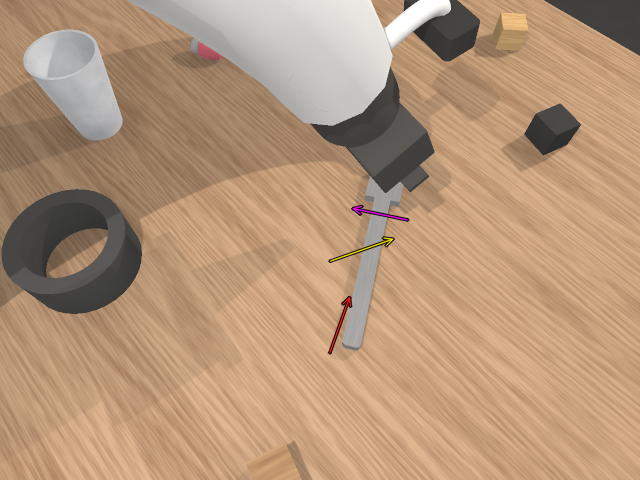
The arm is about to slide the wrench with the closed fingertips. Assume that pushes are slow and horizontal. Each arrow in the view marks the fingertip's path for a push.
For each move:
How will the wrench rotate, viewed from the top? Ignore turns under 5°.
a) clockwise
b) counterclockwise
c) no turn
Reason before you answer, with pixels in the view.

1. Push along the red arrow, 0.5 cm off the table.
Center of mass: [372, 243]
Path: [329, 352] to [349, 297]
Looking along the push, its line passes 0.4 cm left of the center of mass.
That leaves almost no lever to turn it.
Answer: c
